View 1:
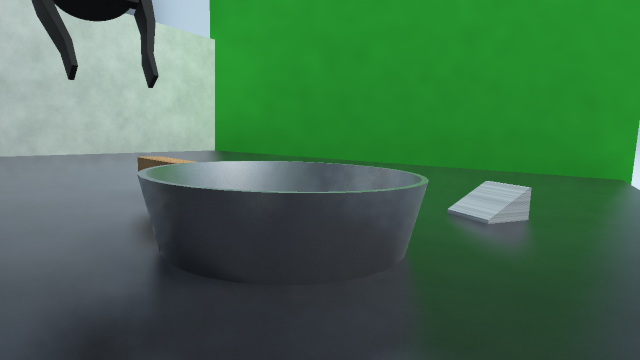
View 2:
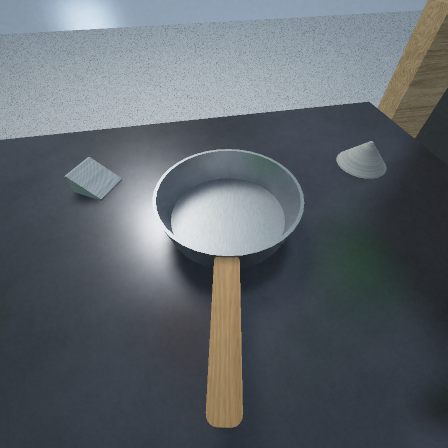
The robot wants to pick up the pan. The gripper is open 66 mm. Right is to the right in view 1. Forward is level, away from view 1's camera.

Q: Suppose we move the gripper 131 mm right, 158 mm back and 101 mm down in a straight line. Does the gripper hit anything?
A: Yes
